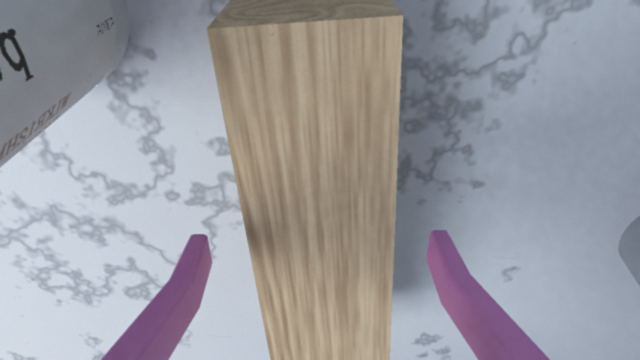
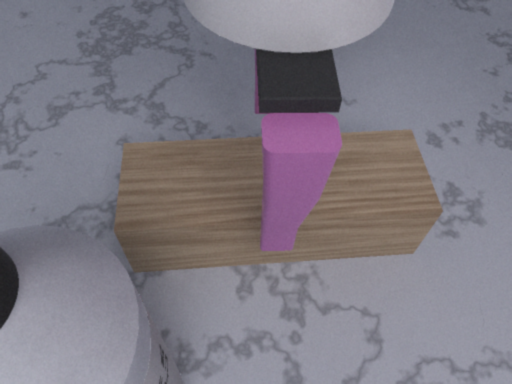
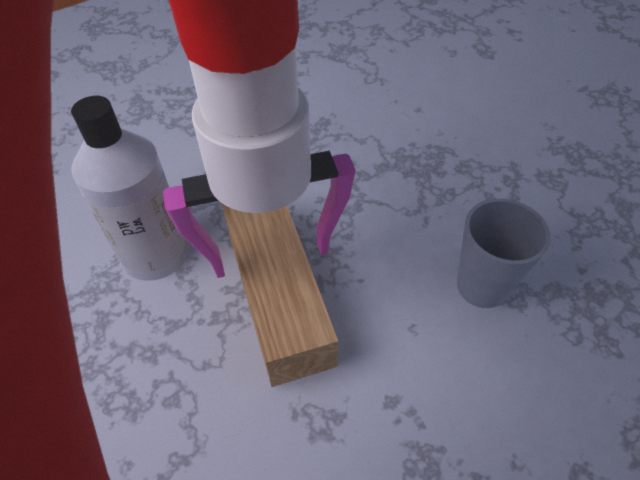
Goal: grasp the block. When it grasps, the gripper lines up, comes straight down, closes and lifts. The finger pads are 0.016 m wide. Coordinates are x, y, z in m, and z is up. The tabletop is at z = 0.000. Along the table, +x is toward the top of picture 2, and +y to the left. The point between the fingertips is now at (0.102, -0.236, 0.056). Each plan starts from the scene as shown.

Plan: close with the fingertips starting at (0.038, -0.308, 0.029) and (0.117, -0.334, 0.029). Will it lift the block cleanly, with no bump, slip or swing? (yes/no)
no

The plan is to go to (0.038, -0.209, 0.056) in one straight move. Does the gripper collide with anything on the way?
No

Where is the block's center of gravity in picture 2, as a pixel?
(273, 200)
